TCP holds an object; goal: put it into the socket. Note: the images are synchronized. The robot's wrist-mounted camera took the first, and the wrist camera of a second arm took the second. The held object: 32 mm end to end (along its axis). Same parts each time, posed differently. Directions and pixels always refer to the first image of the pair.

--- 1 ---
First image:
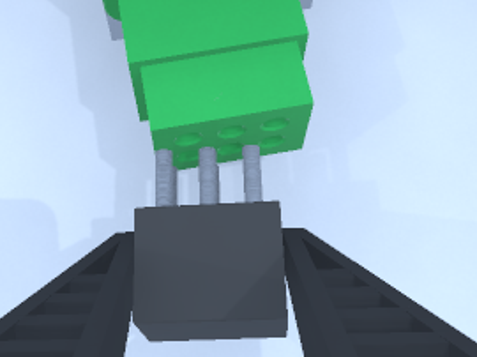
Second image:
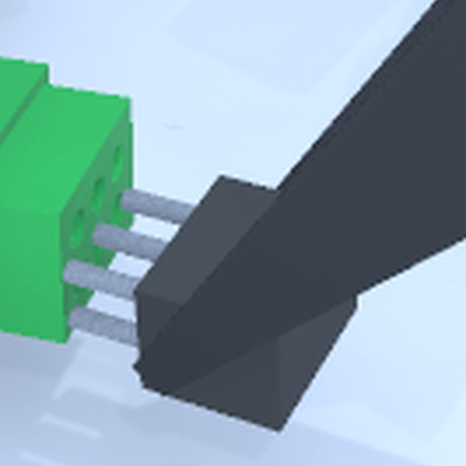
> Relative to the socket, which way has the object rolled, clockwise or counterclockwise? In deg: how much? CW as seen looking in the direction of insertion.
4.2° counterclockwise

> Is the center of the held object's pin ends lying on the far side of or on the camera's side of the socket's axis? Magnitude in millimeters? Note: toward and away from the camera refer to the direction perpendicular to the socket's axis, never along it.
2.3 mm to the far side

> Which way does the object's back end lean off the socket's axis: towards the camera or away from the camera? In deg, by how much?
1.3° towards
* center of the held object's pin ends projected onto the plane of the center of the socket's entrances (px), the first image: (207, 150)

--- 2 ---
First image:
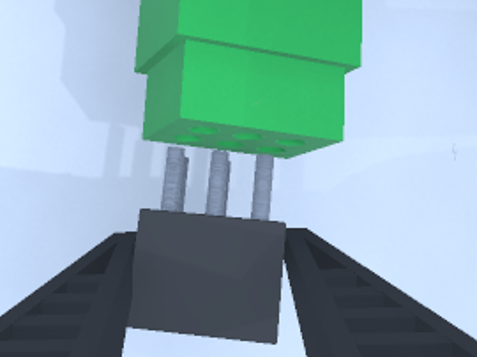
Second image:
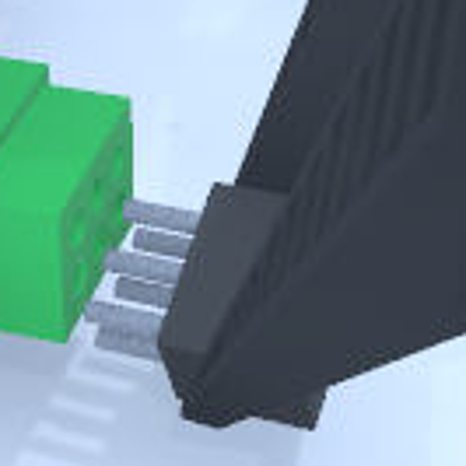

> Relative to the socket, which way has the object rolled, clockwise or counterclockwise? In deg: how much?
25.0° counterclockwise

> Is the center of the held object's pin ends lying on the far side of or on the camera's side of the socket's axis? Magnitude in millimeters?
8.9 mm to the far side

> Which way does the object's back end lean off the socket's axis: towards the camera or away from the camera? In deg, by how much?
1.3° towards
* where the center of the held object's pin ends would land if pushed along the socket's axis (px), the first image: (222, 149)

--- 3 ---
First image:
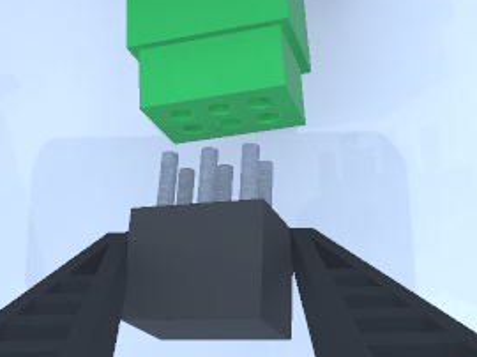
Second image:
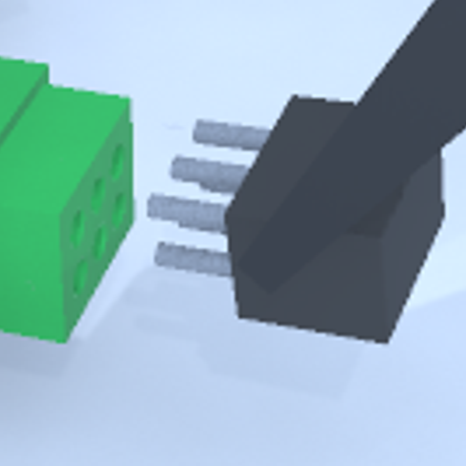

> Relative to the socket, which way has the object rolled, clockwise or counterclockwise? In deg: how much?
5.0° counterclockwise

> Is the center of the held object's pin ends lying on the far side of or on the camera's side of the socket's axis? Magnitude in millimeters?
6.5 mm to the camera's side

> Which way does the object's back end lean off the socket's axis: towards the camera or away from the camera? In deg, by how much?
3.6° towards
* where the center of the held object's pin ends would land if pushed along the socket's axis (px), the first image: (215, 104)

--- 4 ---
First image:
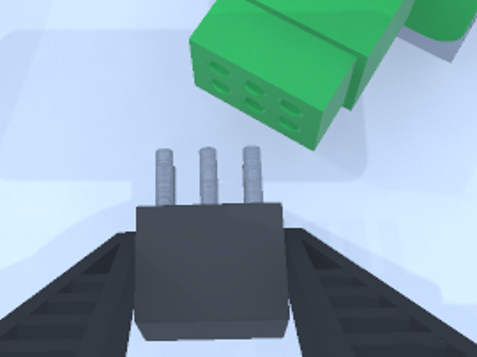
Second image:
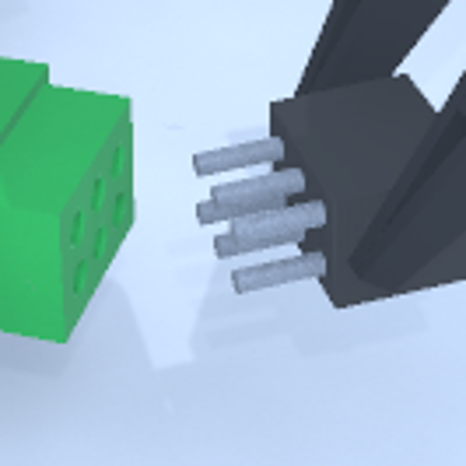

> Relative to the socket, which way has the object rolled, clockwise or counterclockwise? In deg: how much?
0.0°

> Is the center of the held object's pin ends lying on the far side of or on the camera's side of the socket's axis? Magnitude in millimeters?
2.7 mm to the camera's side

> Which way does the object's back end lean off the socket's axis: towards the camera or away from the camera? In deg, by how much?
11.5° towards
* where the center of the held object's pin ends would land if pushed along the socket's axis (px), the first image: (253, 91)
